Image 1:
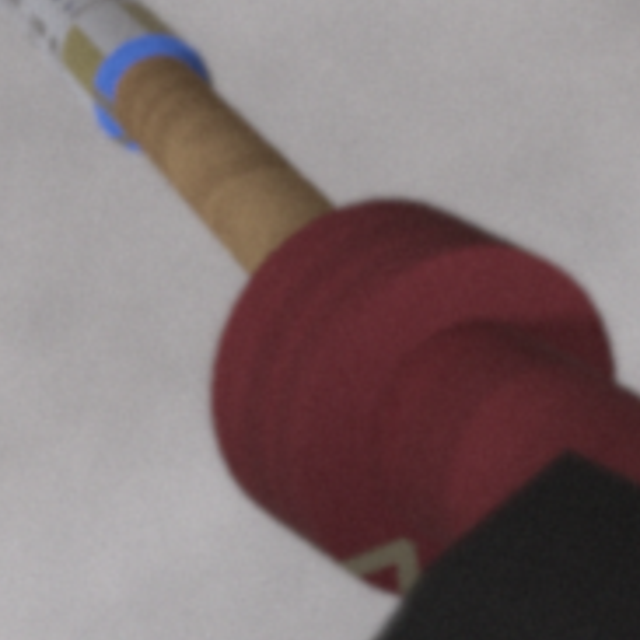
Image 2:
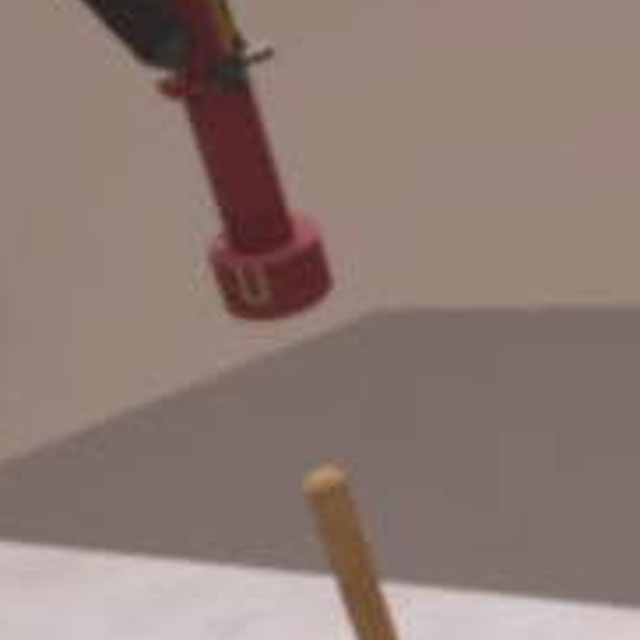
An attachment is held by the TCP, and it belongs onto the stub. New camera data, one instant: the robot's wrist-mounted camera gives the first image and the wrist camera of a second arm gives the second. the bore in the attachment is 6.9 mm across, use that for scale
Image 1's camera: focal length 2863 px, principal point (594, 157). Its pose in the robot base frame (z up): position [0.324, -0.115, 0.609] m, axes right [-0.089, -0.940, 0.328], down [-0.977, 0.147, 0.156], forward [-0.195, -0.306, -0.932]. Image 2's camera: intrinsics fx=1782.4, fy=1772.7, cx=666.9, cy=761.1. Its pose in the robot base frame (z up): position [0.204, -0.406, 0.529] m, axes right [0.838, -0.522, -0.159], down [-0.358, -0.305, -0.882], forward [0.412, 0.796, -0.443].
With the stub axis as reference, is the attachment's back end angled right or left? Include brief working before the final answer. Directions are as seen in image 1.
Leading end at (364, 365)
10 mm back along its center line: (478, 433)
If it were straight, that would be at (425, 434)
The difference has a component of 55.3 px right
At about 22.08 px/mm, that's 55.3 / 22.08 = 2.5 mm
Its back end leans asin(2.5 / 10) = 14° that way, so its leading end points left
Answer: right

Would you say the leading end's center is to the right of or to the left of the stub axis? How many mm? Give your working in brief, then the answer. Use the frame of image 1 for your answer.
Leading end at (364, 365), stub at (333, 283)
Gap along the axis ≈ 26.2 mm
Pushed straight on, it lands at (238, 224)
Its miss has a component of 93.6 px left
Scale that way ≈ 17.69 px/mm
Offset = 93.6 / 17.69 = 5.3 mm
Answer: 5.3 mm left

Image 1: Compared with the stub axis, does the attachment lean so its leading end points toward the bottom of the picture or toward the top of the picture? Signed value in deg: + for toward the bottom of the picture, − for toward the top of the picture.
-2

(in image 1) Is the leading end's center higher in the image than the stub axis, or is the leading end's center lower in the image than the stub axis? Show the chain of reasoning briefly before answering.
Leading end at (364, 365), stub at (333, 283)
Gap along the axis ≈ 26.2 mm
Pushed straight on, it lands at (238, 224)
Its miss has a component of 68.0 px toward the top of the picture
Scale that way ≈ 17.35 px/mm
Offset = 68.0 / 17.35 = 3.9 mm
Answer: higher
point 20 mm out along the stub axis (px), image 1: (436, 392)
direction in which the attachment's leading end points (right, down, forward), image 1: [-0.56, -0.24, 0.79]
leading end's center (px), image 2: (279, 294)
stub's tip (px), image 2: (321, 474)
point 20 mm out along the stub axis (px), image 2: (278, 348)
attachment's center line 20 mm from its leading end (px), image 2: (240, 166)
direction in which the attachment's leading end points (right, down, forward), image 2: [0.13, 0.72, 0.68]
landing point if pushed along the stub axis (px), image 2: (334, 458)

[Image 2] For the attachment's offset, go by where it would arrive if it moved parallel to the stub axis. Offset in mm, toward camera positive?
-6.0 mm

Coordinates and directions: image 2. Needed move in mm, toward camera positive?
6.0 mm
